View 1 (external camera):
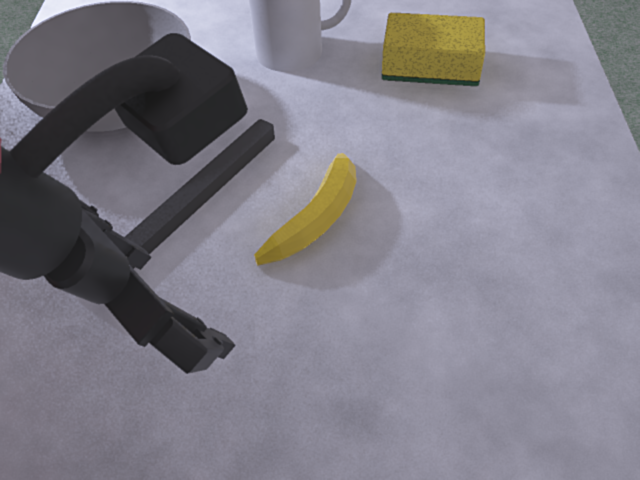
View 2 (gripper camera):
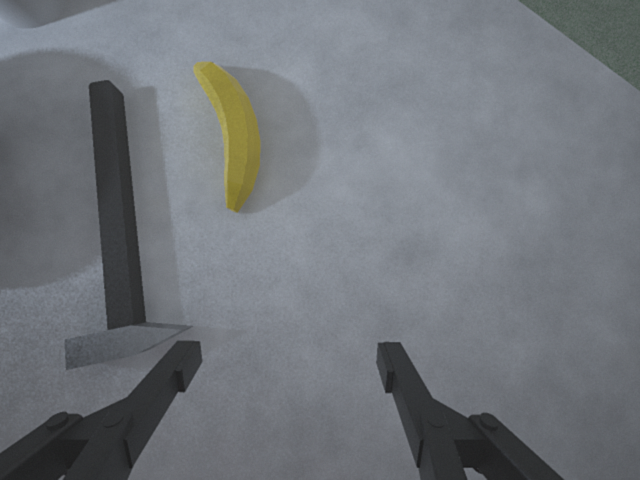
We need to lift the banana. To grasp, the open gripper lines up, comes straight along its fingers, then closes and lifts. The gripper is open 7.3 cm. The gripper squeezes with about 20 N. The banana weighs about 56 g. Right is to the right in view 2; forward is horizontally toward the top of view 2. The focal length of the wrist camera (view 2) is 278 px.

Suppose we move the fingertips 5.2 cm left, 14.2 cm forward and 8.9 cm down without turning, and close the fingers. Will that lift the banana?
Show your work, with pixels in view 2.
Open fingertips: (193, 143) and (283, 145)
Their height above the table: 0.9 cm
Way in: clear.
The fingers overlap it by 1.9 cm from their tips.
Width at the pads: 2.9 cm
Once gripped, the pads press on it about 5° from head-on.
Weight: about 56 g
Center of mass: (232, 125)
The pads can hold that.
Answer: Yes

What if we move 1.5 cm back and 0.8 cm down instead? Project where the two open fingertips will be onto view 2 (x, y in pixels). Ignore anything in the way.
(206, 382) and (373, 383)

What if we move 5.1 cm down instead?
(235, 332) and (358, 333)
